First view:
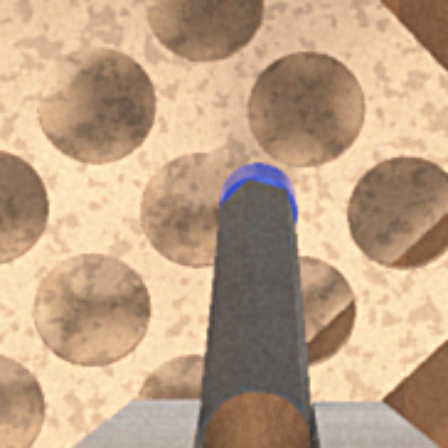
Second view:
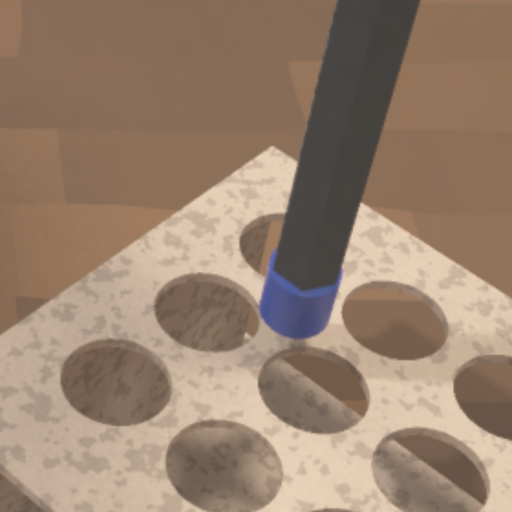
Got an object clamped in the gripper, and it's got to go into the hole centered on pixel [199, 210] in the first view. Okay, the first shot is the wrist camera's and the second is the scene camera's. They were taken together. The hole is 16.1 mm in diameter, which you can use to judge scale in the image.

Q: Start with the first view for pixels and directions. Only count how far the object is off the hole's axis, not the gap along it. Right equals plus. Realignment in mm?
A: -7.5 mm

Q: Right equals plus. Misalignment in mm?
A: 7.5 mm

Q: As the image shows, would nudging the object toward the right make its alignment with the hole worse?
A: Yes

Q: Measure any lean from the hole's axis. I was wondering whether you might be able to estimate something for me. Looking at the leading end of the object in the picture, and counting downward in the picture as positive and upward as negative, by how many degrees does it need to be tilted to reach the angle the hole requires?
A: -2°

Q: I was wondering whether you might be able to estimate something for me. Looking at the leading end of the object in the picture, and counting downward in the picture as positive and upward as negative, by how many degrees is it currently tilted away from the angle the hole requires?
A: +2°

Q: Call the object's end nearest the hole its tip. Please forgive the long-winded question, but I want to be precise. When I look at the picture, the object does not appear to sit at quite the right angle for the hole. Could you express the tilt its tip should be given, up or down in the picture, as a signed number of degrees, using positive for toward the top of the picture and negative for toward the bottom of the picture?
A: +2°

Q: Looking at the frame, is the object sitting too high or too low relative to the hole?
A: Too high

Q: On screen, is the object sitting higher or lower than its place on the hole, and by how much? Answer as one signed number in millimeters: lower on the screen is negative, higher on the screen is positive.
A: +3.1 mm

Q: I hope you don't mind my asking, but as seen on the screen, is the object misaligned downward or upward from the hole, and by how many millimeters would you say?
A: Upward, 3.1 mm

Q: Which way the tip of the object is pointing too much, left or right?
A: It points too much to the right.
